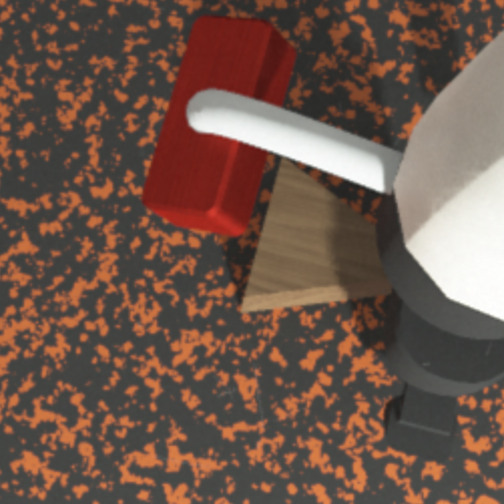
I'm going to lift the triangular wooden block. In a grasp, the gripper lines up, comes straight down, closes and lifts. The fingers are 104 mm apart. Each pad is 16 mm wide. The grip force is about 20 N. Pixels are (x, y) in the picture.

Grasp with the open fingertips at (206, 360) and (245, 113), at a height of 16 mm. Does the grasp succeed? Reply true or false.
false
